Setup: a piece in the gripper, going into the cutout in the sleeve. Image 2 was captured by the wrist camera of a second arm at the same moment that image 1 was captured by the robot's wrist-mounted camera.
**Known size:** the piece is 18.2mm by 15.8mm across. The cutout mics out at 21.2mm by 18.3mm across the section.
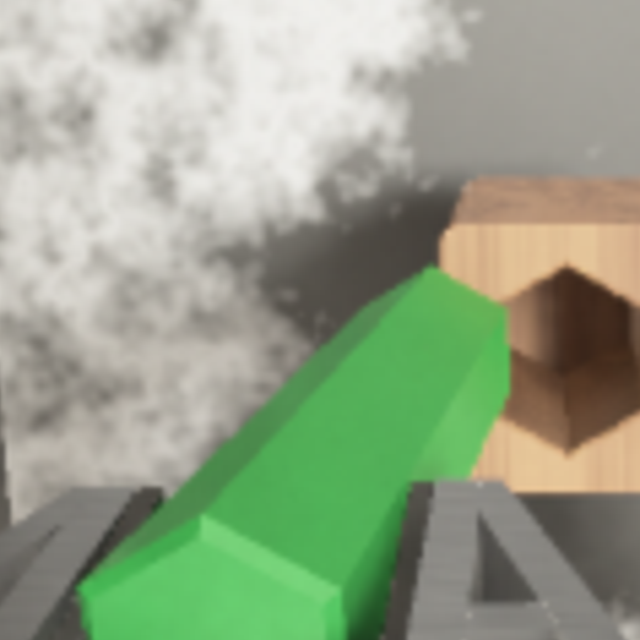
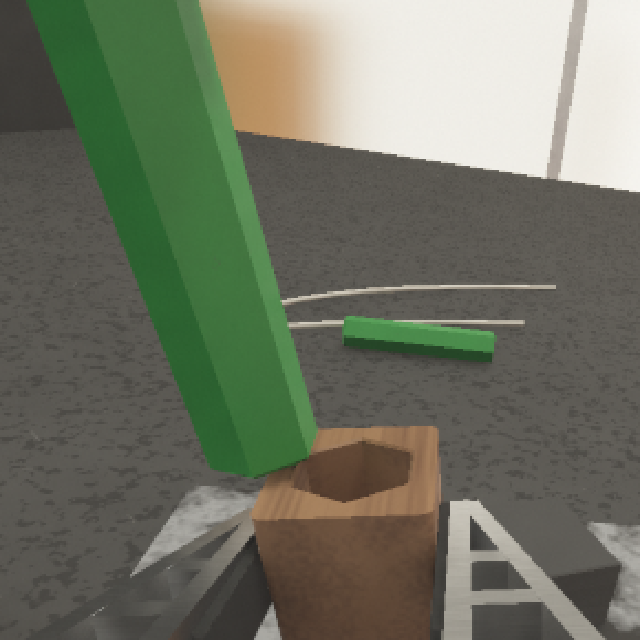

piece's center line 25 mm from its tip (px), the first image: (397, 404)
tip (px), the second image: (267, 454)
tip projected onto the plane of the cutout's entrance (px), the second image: (269, 464)
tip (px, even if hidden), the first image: (437, 348)
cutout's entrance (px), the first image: (567, 361)

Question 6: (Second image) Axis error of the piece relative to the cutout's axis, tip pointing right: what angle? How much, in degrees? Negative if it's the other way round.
5

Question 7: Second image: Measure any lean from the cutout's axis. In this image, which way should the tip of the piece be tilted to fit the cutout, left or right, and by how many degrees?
Left, 5 degrees
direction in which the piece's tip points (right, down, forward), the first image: [0.07, -0.32, 0.94]
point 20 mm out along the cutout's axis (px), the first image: (569, 403)
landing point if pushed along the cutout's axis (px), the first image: (438, 344)

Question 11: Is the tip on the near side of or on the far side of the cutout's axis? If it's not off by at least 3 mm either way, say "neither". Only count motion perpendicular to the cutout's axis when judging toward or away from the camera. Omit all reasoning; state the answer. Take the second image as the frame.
far side

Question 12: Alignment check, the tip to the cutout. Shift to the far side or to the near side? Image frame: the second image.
near side
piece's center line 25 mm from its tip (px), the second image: (216, 300)

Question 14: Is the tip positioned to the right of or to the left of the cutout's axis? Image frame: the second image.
left

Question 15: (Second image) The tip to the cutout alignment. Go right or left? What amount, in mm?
13.2 mm right
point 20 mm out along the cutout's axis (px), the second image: (337, 347)
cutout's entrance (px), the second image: (353, 467)

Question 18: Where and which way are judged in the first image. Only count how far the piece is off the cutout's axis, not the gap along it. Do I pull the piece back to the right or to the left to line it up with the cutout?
right
